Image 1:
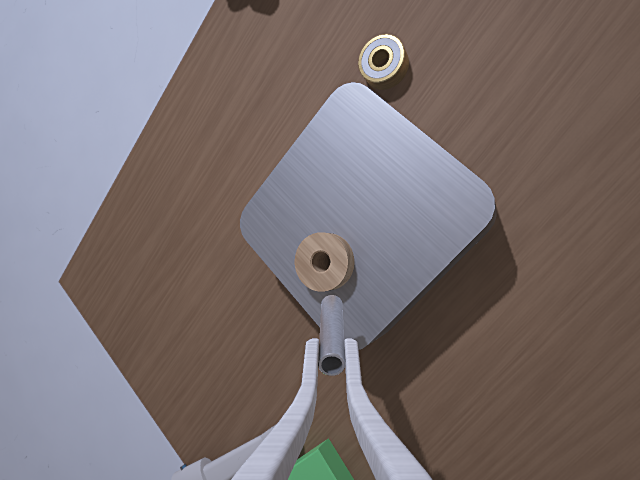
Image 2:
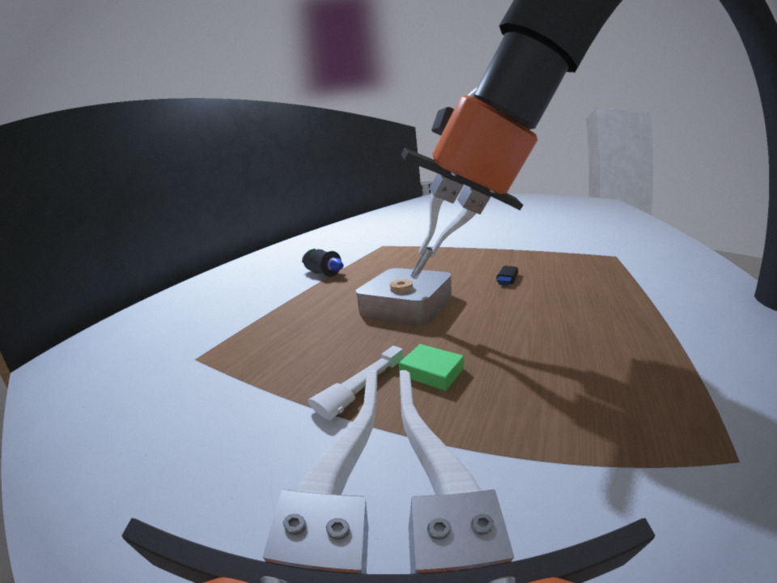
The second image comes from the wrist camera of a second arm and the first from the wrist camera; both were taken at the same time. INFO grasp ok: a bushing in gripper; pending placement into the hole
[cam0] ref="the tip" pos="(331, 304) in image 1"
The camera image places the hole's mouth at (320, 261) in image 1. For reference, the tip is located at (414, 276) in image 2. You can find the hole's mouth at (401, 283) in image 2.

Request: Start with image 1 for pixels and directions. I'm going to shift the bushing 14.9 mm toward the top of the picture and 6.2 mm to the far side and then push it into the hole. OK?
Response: Not yet. Tilt the bushing's rear end 25.9° toward the top of the picture and 20.6° to the far side, pivoting on its tip. Then make that move, and guide it straight in.

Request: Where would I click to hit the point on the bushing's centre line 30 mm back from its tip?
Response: (331, 363)

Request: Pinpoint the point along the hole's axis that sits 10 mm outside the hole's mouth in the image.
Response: (307, 262)

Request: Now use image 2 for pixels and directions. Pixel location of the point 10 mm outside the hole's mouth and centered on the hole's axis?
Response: (400, 272)

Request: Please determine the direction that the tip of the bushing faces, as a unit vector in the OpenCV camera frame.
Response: [-0.38, 0.72, 0.58]

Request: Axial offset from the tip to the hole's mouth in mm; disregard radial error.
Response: 8.9 mm

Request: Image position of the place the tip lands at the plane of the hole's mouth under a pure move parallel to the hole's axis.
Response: (414, 286)

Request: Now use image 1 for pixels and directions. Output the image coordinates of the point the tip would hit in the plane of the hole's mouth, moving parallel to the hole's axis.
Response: (342, 301)

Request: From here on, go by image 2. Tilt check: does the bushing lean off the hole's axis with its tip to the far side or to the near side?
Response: Far side
